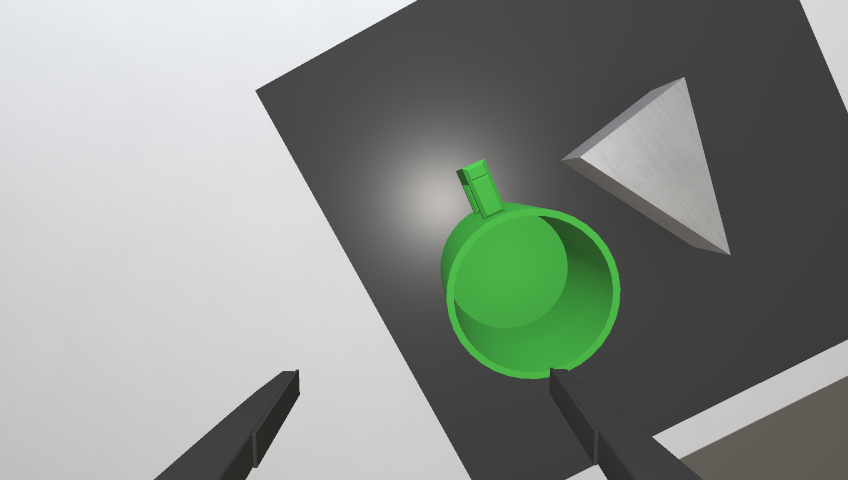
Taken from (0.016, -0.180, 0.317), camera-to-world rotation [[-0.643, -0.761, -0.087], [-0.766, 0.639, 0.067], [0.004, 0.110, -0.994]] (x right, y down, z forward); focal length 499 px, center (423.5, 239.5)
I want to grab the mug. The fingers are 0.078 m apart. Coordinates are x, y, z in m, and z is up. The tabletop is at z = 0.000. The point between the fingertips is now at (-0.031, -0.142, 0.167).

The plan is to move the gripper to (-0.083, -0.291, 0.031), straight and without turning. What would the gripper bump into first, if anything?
The mug

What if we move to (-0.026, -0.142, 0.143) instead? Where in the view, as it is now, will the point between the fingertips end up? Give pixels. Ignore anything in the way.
(416, 346)

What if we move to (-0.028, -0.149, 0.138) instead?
(434, 333)

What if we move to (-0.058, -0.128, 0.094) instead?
(439, 382)

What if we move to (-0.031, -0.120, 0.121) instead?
(382, 370)
